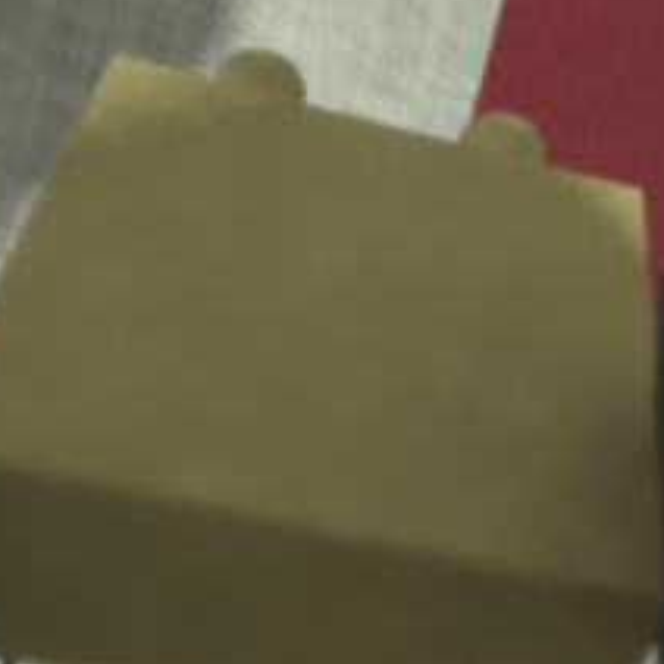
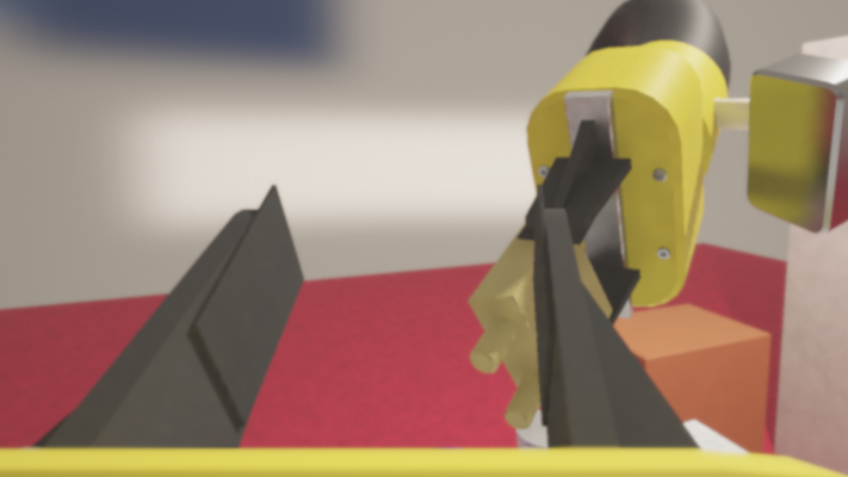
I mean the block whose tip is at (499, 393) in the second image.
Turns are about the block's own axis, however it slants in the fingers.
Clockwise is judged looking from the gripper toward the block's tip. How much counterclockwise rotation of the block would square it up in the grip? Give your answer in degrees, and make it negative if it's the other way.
17

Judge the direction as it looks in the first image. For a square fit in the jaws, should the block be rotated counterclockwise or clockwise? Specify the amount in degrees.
counterclockwise, 17°

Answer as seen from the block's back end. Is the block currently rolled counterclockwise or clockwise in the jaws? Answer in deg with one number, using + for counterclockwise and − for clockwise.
-17
